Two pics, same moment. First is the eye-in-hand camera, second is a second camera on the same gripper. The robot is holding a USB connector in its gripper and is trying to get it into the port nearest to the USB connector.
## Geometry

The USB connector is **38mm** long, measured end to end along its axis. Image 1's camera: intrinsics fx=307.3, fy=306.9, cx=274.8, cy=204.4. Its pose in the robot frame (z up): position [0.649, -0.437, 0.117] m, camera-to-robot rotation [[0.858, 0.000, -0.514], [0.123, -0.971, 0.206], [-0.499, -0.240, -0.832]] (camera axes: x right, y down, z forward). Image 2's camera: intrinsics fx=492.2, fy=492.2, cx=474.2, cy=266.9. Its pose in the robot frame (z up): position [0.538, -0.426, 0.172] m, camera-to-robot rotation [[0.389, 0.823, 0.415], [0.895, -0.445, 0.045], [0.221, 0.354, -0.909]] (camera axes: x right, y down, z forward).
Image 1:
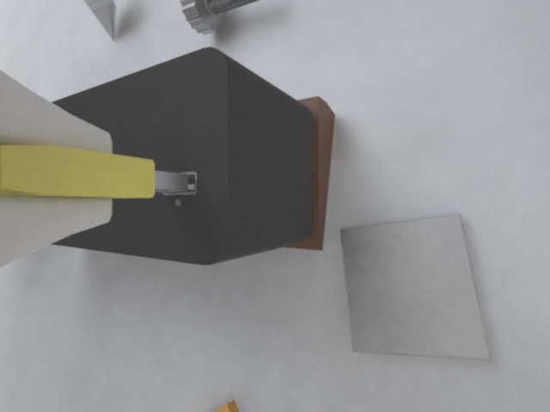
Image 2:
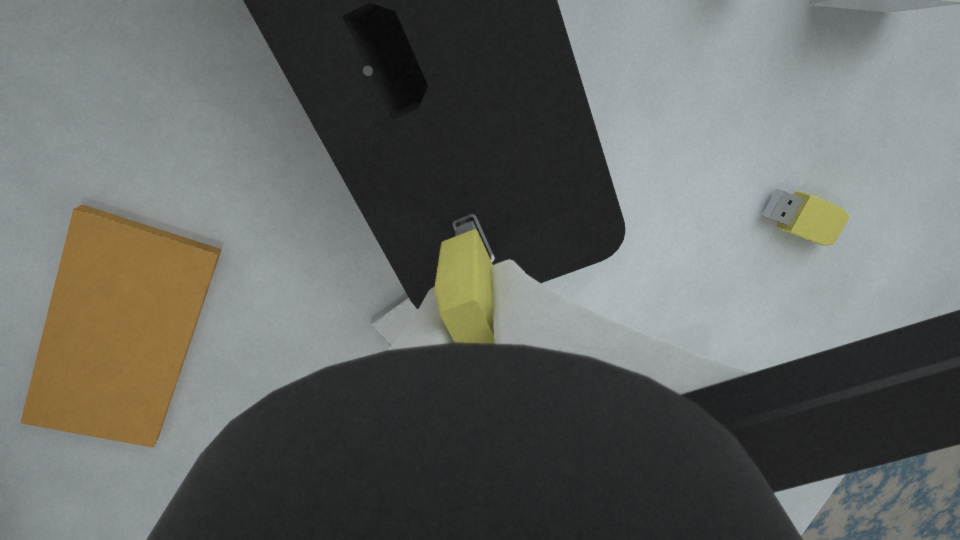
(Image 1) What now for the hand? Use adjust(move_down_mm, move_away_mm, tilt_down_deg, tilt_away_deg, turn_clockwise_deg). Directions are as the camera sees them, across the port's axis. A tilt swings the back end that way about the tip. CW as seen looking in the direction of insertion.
adjust(0.0, 0.1, 0, 0, 0)
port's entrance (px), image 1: [179, 183]
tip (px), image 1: [173, 183]
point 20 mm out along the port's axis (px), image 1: [107, 178]
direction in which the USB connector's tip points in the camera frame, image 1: [0.51, 0.00, 0.86]
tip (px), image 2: [473, 245]
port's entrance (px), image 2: [473, 241]
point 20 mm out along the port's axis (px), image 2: [473, 280]
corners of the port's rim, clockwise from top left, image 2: [454, 223], [472, 216], [492, 259], [474, 265]
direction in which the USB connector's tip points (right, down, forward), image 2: [0.00, -0.45, 0.89]
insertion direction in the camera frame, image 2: [0.00, -0.45, 0.89]
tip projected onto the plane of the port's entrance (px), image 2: [473, 241]
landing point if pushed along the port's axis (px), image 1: [179, 183]
